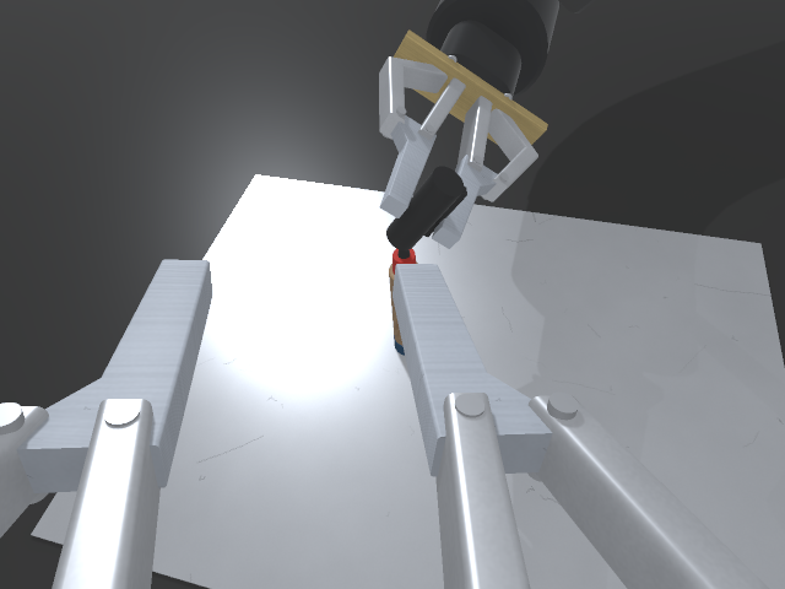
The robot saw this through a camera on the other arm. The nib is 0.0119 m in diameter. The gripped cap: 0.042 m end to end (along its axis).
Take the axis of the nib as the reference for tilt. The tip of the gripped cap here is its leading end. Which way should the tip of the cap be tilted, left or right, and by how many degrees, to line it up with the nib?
Right, 29 degrees

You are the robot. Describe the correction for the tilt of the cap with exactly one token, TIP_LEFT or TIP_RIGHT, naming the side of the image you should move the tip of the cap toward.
TIP_RIGHT

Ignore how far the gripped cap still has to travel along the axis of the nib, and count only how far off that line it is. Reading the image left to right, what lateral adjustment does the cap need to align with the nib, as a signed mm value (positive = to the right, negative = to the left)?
+1.2 mm

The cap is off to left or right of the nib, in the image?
Left

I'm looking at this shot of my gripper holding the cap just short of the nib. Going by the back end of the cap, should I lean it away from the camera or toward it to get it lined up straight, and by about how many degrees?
Away from the camera, 10°

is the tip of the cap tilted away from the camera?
yes

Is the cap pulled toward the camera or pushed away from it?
pulled

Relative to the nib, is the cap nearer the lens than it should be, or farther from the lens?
Nearer

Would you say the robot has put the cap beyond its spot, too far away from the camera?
No
